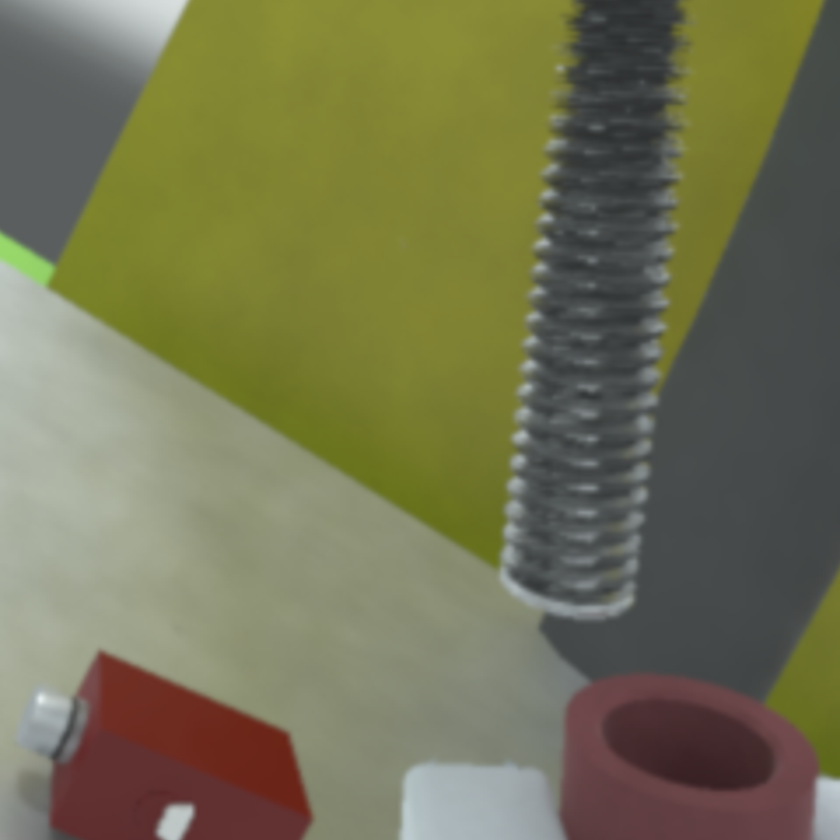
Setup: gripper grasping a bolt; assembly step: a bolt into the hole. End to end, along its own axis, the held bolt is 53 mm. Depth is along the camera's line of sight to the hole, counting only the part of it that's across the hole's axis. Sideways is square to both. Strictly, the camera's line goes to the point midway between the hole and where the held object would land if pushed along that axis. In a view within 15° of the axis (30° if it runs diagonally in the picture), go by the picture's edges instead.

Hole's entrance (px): x=687, y=736
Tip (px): x=565, y=589
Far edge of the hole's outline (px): x=686, y=695
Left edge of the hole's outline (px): x=602, y=719
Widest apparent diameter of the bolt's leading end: 135 px
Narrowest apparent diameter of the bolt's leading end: 54 px
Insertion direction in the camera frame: [0.00, 0.99, 0.16]
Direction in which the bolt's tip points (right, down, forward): [-0.05, 0.99, 0.16]
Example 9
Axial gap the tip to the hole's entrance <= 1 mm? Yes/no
No
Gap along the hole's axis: 3.7 mm
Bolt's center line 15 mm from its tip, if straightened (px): x=583, y=263
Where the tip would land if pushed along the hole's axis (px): x=561, y=664
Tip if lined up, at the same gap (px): x=693, y=653
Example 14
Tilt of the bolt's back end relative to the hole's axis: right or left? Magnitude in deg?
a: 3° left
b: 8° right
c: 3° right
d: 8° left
c
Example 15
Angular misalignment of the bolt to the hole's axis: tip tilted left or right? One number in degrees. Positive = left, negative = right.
+3
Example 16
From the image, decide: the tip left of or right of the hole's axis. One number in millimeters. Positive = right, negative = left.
-5.3
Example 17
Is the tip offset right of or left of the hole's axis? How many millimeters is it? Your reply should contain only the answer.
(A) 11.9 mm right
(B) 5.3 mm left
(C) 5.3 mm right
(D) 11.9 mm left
B
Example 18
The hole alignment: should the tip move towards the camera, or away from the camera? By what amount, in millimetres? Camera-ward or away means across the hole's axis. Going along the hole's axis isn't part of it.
4.1 mm towards
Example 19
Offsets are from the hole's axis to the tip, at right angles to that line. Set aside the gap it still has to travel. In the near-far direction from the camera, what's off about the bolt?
It's too far from the camera.
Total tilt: 3°
